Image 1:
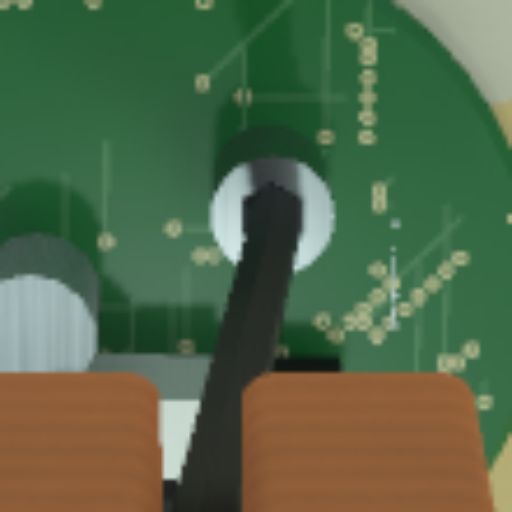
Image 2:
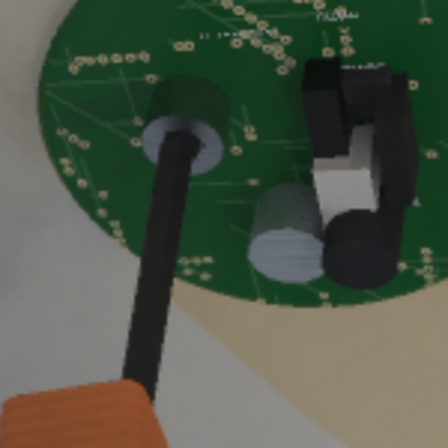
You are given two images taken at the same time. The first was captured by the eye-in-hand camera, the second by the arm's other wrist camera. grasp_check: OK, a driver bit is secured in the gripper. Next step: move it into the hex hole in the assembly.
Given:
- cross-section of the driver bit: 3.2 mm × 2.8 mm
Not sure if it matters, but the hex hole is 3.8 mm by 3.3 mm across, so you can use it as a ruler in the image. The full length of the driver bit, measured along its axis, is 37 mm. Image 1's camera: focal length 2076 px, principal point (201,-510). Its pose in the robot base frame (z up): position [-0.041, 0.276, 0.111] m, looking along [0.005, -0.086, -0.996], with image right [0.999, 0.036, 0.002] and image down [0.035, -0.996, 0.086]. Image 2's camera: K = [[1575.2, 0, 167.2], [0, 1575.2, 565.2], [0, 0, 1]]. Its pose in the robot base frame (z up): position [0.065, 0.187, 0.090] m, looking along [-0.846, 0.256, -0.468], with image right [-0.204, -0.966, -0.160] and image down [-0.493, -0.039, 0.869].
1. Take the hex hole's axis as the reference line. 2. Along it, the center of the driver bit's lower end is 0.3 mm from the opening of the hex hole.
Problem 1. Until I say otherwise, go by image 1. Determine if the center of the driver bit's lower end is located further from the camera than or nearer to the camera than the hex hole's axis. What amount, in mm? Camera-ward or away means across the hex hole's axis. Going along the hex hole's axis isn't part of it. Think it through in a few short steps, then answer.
Image 1: tip at (278,213), hex hole at (272,216)
Image 2: tip at (177,146), hex hole at (182,145)
Let g be the gap along the axis, d the offset away from image 1's camera, and s the offset to the right in image 1
s ≈ 0.4 mm
In image 1 it looks -0.2 mm out along the axis: 0.41 g + 0.91 d = -0.2
In image 2 it looks 0.1 mm out along the axis: 0.74 g - 0.3 d - 0.6 s = 0.1
Solving: g = 0.3 mm, d = -0.4 mm
Final answer: nearer, 0.4 mm
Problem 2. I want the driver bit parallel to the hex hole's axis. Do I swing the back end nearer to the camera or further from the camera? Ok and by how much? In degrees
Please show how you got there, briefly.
Tip at (278,213)
30 mm back along its center line: (212,490)
If it were straight, that would be at (304,502)
The difference has a component of 15.9 px nearer to the camera
At about 21.24 px/mm, that's 15.9 / 21.24 = 0.7 mm
Its back end leans asin(0.7 / 30) = 1° that way, so its tip points further from the camera
Final answer: further, 1°
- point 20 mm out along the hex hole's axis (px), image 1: (287,390)
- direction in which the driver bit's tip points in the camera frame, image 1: [0.14, -0.07, 0.99]
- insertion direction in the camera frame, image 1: [0.00, -0.09, 1.00]
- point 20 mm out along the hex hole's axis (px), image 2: (144,326)
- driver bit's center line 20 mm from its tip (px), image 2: (144,345)
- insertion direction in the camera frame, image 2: [0.16, -0.87, 0.47]
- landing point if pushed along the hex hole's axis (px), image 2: (177,143)
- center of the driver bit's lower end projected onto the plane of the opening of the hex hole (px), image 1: (278,210)
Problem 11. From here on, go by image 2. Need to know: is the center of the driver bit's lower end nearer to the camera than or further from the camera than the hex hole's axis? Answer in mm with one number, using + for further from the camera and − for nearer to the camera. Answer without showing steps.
-0.2
